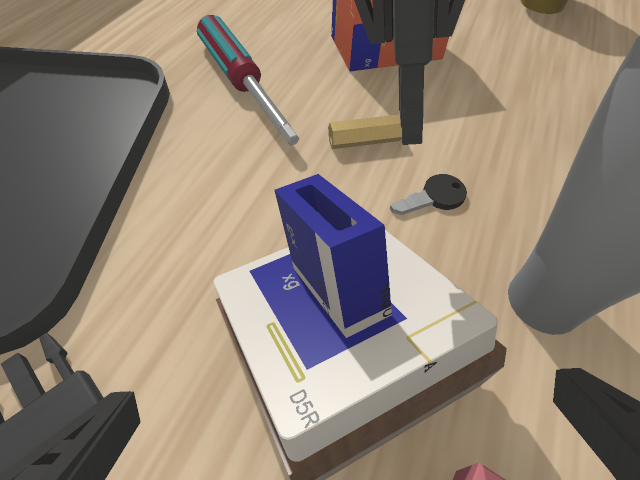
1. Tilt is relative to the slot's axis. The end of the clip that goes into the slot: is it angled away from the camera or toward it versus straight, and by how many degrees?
Away from the camera, 3°

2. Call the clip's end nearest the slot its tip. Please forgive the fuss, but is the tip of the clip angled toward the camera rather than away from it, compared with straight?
No

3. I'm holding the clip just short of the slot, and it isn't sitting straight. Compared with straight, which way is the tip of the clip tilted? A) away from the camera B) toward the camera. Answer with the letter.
A

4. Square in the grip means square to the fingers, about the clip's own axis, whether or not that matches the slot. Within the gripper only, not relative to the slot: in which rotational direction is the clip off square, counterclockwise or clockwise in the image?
Counterclockwise

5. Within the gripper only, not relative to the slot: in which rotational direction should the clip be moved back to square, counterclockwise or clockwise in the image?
Clockwise

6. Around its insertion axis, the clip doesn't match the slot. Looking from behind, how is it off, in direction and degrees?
Clockwise by 33°

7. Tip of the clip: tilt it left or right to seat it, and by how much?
Right by 2°

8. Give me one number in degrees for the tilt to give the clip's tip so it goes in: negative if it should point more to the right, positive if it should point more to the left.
-2°

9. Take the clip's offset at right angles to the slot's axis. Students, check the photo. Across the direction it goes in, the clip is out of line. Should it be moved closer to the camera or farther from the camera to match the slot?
Closer

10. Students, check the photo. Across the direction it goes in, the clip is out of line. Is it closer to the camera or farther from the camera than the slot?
Farther

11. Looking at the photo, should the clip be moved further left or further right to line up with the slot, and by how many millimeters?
Further left, 26.7 mm

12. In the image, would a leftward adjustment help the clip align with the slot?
Yes
